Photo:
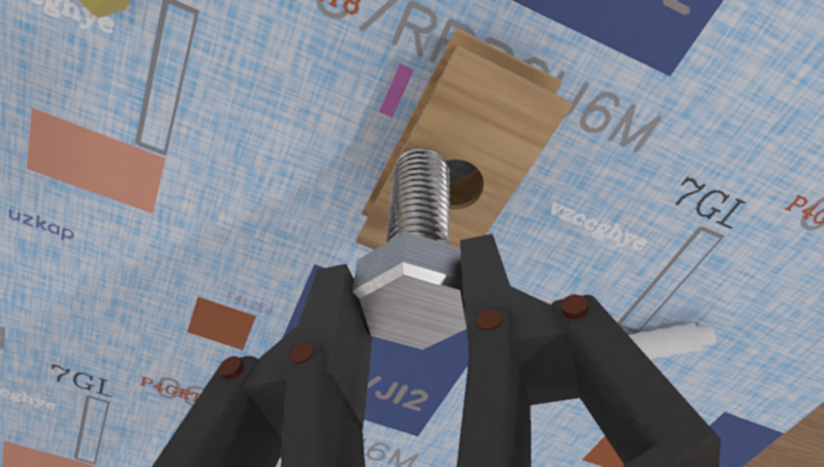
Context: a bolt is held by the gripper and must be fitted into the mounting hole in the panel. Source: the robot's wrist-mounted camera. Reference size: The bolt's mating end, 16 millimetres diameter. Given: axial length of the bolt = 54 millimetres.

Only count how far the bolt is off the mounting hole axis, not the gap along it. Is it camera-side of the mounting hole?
Yes.

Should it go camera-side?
No.

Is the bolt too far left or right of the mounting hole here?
left

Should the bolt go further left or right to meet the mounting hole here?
right

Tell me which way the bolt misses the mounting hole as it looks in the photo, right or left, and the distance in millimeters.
Left, 9.8 millimeters

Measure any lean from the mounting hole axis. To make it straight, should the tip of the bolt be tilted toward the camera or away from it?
The tip should be tilted 8° away from the camera.

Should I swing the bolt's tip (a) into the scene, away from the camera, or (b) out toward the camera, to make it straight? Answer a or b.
a

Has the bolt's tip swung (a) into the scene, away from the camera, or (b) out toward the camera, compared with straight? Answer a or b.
b
